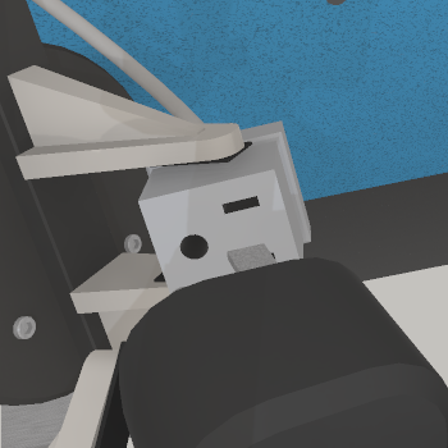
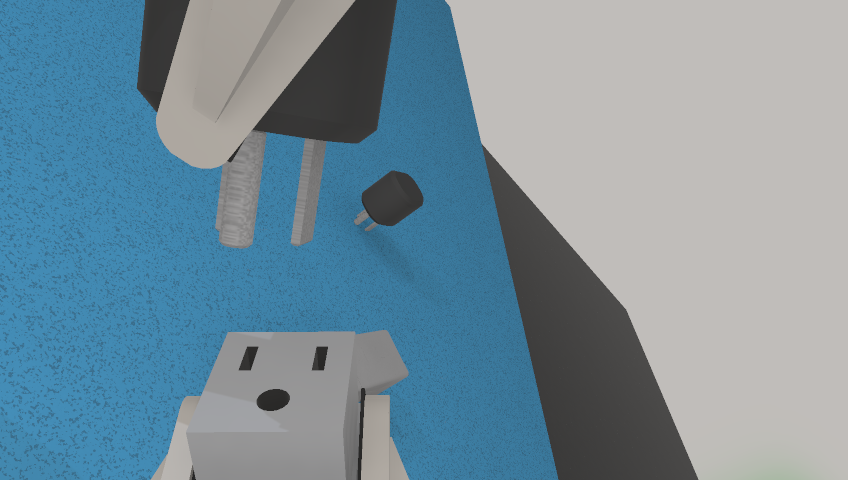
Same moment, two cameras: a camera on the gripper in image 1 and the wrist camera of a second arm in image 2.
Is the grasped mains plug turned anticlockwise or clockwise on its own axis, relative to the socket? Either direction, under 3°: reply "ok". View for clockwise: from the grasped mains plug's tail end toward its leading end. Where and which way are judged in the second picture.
clockwise
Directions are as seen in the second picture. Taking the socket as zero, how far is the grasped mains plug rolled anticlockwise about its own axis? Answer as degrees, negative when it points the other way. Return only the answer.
-12
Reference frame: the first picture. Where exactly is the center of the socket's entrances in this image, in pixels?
(223, 239)
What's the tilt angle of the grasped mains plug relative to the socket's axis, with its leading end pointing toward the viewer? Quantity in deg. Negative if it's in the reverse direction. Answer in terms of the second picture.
15
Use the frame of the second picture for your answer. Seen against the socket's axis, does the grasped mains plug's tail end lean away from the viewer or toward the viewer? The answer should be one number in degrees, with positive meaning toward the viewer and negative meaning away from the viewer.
-15
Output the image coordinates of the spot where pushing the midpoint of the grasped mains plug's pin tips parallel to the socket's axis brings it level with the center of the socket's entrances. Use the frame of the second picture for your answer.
(268, 371)
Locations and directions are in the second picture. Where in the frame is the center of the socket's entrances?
(279, 376)
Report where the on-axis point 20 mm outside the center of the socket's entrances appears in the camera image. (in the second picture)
(267, 276)
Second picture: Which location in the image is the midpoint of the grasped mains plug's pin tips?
(251, 240)
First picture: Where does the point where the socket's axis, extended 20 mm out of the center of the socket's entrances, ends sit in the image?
(215, 286)
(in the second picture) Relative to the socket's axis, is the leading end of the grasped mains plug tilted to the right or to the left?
left
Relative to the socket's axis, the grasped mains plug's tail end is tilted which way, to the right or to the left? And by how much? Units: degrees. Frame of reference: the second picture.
14° right
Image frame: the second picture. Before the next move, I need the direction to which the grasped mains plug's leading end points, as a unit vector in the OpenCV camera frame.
[-0.17, 0.97, 0.16]
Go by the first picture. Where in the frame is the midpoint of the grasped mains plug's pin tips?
(217, 289)
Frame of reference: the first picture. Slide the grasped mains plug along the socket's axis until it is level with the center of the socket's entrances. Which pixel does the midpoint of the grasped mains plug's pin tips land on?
(228, 228)
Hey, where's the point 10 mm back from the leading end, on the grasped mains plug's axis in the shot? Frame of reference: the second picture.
(259, 176)
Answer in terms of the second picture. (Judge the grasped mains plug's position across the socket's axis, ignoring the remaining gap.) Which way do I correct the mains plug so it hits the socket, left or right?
right
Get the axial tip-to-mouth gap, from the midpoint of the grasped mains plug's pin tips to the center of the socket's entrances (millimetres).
25.6
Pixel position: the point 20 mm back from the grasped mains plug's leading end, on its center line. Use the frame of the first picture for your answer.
(253, 355)
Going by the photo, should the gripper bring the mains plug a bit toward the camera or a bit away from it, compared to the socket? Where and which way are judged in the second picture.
A bit toward the camera, 2.0 mm.
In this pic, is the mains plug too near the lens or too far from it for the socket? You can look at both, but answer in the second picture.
Too far
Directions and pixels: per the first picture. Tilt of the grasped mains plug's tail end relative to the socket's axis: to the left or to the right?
right
